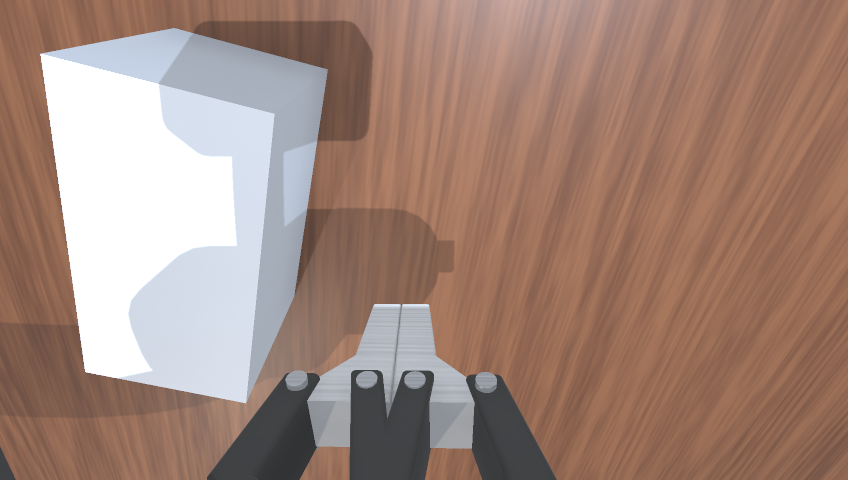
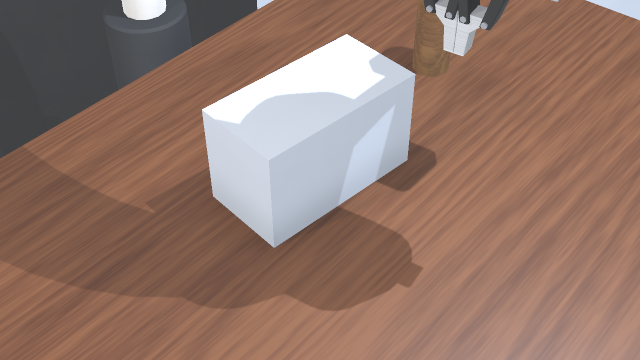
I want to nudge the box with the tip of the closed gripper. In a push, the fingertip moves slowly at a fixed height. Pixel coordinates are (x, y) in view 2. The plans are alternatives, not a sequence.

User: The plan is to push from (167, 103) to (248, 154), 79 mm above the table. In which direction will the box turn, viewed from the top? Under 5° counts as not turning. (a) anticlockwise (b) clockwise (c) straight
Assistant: a

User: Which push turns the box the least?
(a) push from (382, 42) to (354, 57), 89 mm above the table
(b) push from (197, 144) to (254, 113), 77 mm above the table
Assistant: (a)
